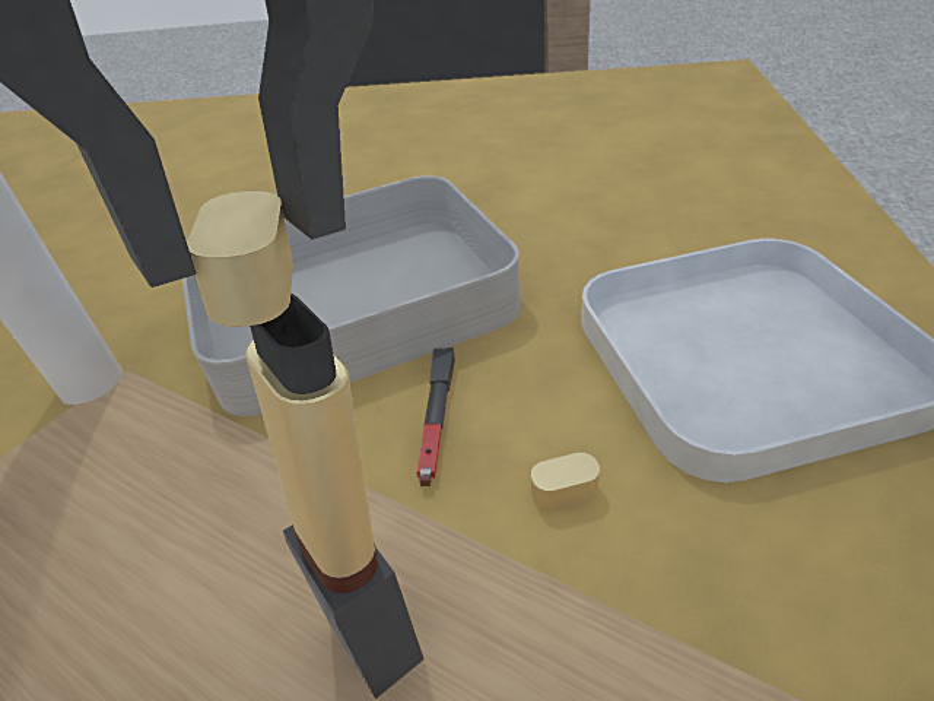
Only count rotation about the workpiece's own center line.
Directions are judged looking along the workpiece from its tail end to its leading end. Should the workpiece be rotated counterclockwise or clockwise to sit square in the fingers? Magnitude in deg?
Counterclockwise, 27°
